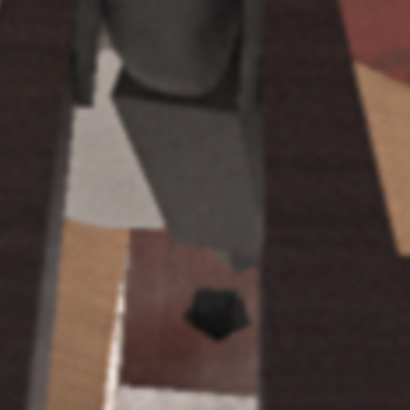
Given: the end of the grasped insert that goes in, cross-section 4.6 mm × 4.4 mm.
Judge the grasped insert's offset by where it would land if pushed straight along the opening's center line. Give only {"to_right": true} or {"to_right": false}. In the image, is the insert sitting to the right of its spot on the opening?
{"to_right": true}

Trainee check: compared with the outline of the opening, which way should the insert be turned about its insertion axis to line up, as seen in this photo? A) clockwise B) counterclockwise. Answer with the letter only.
B

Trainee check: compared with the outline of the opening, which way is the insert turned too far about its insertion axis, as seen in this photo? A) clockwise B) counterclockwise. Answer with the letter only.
A

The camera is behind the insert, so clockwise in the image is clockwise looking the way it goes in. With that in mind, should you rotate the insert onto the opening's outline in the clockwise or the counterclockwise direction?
Rotate it in the counterclockwise direction.

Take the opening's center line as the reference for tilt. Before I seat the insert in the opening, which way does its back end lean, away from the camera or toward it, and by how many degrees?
Toward the camera, by 8 degrees.

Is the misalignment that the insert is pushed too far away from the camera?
No

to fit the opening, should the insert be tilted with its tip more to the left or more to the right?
left
